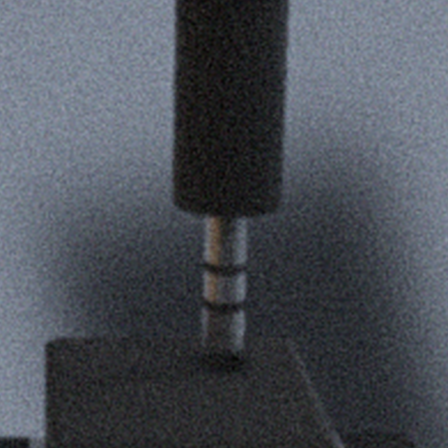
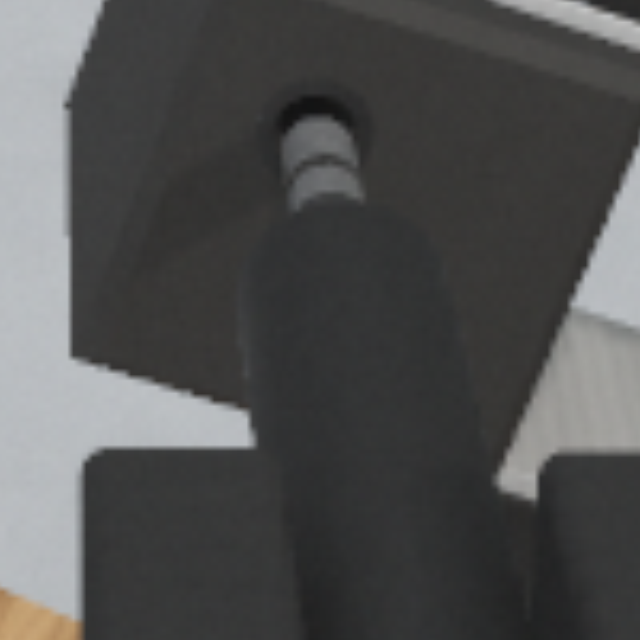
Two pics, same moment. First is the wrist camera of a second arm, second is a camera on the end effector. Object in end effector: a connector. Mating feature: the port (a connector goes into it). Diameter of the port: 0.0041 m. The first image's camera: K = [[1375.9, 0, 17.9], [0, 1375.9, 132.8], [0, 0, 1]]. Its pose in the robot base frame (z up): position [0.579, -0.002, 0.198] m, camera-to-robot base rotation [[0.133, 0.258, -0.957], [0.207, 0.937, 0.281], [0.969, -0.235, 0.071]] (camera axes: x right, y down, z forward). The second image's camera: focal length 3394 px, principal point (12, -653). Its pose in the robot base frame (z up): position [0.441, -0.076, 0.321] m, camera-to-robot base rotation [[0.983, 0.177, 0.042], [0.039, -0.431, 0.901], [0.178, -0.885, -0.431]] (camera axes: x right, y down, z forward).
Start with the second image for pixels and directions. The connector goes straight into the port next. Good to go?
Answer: Yes. It's lined up and straight, so push it straight in.
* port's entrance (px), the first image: (222, 363)
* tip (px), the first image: (222, 350)
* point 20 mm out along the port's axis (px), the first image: (227, 148)
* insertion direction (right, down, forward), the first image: [0.01, 0.96, 0.26]
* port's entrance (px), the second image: (314, 133)
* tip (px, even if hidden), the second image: (316, 145)
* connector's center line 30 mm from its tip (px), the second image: (380, 510)
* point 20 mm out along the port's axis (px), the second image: (353, 356)
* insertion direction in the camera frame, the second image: [0.00, -0.25, 0.97]
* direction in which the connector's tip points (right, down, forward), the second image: [0.00, -0.25, 0.97]
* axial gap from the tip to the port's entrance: 1.2 mm
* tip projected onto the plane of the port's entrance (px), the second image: (314, 133)
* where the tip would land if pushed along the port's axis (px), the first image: (222, 363)
